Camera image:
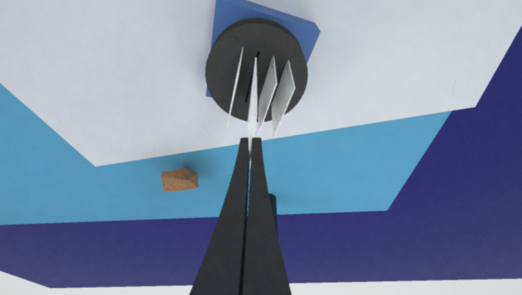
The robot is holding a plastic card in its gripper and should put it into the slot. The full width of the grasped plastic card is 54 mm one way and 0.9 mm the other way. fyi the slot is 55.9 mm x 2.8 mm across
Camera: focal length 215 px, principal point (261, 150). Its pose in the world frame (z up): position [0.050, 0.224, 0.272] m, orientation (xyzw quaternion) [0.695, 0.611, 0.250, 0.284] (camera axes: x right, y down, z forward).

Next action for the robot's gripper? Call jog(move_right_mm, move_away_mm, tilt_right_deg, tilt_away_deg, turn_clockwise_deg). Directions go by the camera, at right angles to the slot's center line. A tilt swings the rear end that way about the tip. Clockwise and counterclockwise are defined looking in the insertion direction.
jog(-5.0, 5.4, 2, -2, 15)
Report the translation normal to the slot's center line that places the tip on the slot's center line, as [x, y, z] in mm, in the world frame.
[4.3, -6.0, 0.0]
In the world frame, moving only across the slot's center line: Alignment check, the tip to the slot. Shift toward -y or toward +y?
-y
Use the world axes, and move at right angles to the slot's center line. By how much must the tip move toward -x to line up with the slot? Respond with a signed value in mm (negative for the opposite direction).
-4.3
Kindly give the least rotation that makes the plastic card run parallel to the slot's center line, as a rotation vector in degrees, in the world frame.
[-2, -1, 0]
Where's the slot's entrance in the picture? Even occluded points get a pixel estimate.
(251, 79)
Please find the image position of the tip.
(256, 86)
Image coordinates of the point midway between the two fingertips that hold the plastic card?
(251, 141)
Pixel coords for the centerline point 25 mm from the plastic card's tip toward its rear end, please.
(255, 102)
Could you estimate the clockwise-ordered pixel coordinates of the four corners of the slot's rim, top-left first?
(257, 51), (260, 51), (246, 102), (244, 102)
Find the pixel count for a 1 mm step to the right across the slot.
1.0
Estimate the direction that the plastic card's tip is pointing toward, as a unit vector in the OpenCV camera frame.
[0.03, -0.72, 0.70]
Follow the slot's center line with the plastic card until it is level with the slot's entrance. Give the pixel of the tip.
(256, 74)
